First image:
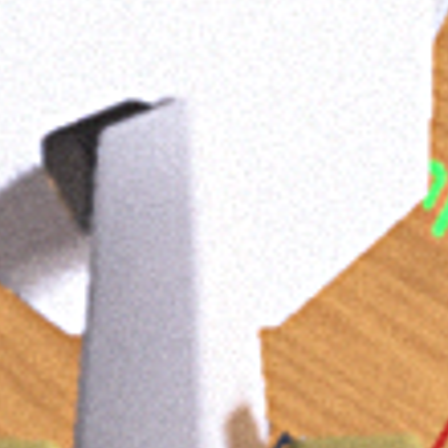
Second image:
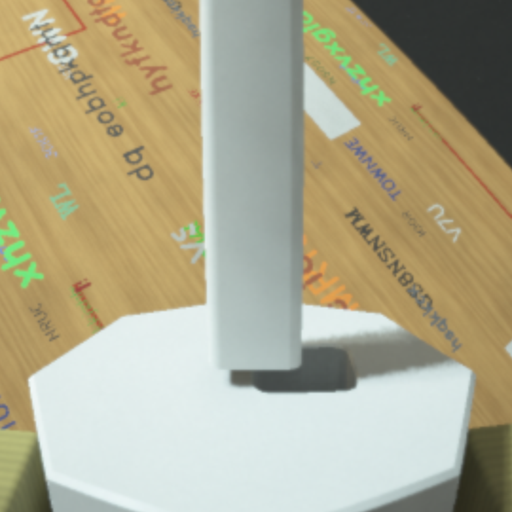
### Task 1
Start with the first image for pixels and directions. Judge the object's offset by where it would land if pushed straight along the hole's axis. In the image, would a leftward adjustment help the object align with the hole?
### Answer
Yes
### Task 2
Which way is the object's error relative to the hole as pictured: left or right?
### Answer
Right
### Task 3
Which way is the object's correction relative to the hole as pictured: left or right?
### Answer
Left
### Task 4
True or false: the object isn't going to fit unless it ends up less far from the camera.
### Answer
False
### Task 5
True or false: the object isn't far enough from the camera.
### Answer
True
